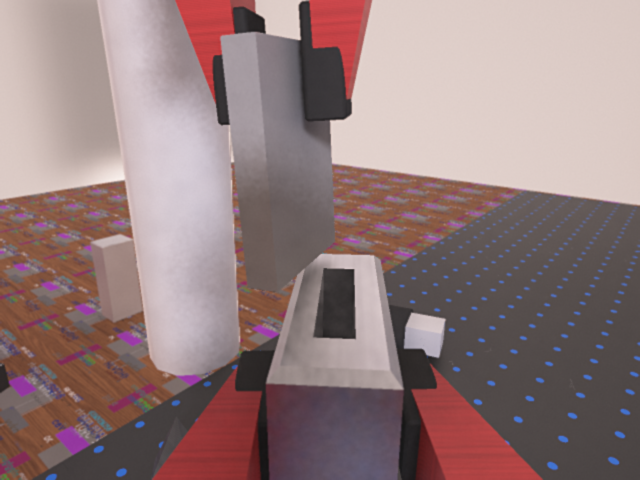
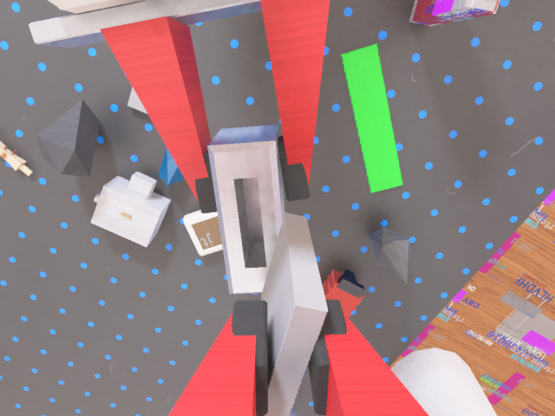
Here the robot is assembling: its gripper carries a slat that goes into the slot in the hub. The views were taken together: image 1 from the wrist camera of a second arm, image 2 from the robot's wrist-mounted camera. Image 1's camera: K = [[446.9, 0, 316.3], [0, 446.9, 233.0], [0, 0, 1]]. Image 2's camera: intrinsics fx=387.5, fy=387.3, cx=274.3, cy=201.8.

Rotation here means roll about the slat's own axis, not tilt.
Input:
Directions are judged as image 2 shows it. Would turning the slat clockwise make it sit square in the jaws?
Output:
no
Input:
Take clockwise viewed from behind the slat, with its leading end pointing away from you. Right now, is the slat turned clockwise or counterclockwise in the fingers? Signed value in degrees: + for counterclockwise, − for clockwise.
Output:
-14.2
